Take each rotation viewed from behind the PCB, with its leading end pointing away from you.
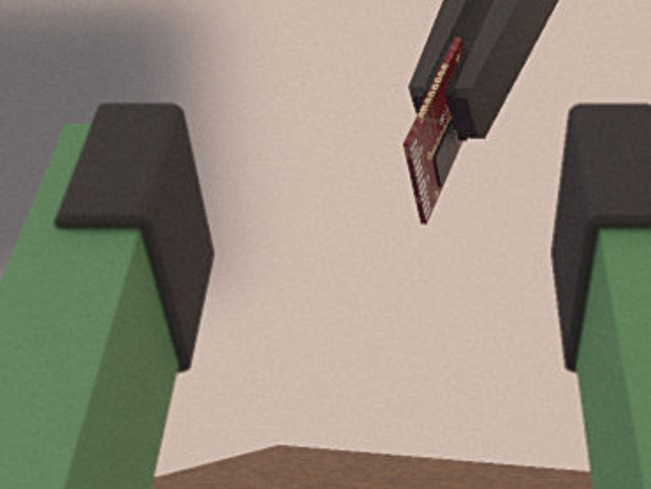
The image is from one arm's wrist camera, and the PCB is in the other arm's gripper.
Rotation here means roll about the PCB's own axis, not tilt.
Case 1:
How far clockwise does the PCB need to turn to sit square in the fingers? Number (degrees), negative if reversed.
+6

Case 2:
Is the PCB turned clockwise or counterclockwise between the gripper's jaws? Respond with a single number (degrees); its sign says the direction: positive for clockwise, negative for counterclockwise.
-6
